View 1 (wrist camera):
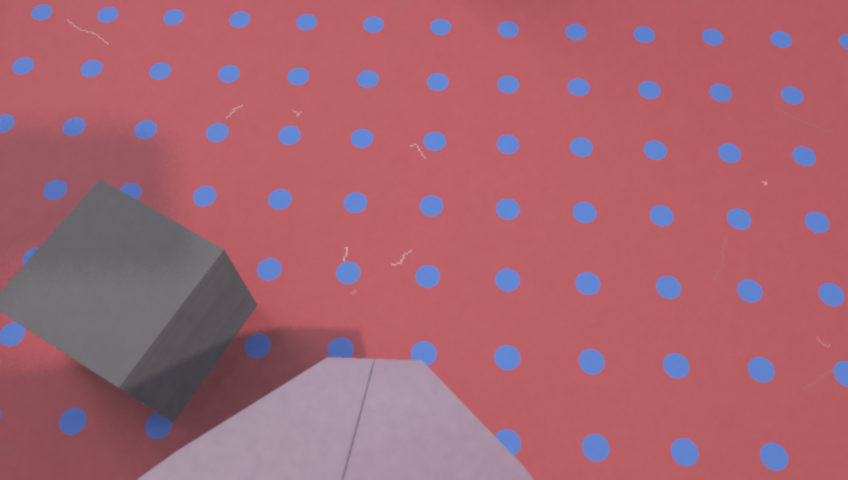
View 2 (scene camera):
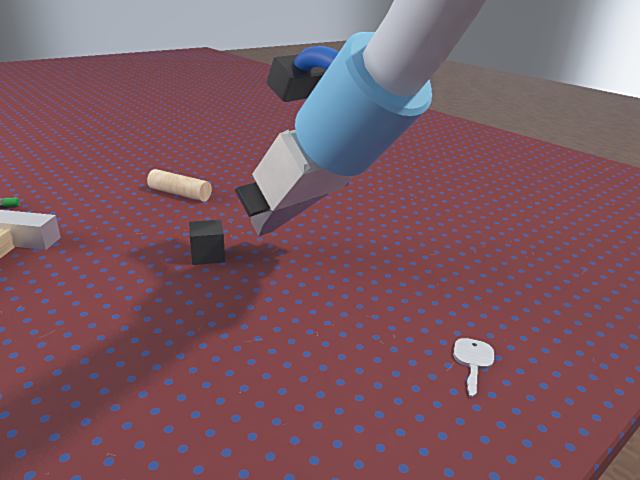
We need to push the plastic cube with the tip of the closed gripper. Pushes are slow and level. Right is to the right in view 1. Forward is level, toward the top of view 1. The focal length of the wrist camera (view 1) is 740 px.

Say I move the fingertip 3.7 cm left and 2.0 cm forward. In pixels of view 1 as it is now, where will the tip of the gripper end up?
[174, 286]

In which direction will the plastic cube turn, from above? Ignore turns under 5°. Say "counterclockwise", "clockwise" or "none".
counterclockwise
